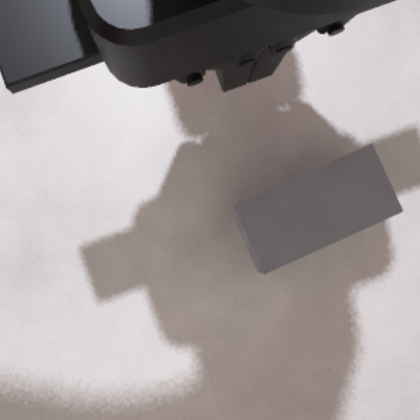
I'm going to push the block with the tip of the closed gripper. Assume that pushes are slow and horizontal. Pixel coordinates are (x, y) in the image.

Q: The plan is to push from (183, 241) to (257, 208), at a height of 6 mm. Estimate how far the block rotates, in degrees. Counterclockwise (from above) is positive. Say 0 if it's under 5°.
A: -10

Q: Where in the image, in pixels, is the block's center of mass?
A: (312, 210)

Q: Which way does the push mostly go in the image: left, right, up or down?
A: right
